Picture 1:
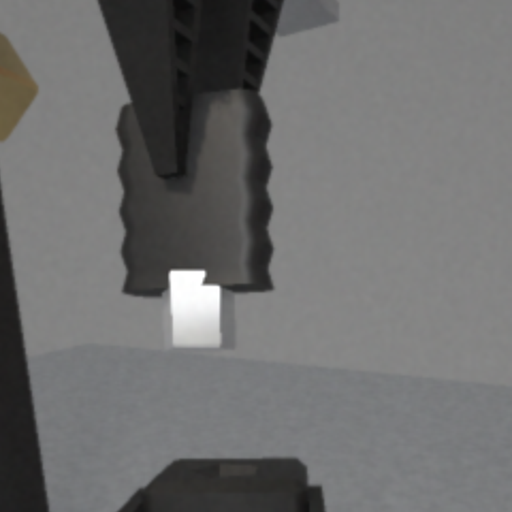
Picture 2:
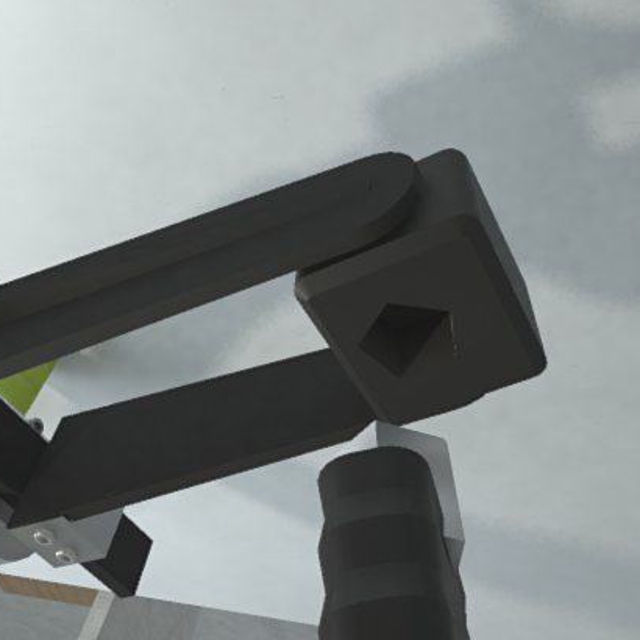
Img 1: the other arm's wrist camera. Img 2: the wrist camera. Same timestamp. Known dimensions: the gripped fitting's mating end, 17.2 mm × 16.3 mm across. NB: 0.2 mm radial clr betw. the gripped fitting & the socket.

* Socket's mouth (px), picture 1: (226, 470)
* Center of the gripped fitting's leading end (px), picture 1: (199, 349)
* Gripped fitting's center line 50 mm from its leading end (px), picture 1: (193, 130)
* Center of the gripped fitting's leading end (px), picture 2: (389, 462)
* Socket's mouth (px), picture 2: (410, 340)
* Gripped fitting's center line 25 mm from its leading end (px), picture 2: (406, 632)
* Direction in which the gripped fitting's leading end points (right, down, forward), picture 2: [-0.05, -0.57, 0.82]
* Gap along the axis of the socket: 29.8 mm
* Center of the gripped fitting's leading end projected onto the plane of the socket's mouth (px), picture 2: (384, 324)
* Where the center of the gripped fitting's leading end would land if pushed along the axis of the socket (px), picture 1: (203, 472)
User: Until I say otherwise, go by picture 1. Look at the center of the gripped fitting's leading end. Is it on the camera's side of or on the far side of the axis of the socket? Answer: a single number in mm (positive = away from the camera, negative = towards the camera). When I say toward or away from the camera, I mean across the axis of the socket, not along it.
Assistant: -1.7
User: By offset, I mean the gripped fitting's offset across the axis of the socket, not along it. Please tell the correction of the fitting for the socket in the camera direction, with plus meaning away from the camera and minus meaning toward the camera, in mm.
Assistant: +1.7 mm
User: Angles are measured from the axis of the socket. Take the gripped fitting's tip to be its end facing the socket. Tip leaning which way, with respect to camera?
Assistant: Toward the camera.
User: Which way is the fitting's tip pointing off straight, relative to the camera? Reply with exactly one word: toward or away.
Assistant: toward
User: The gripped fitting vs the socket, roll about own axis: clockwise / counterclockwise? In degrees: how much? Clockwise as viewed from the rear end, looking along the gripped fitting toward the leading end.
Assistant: Clockwise, 13°
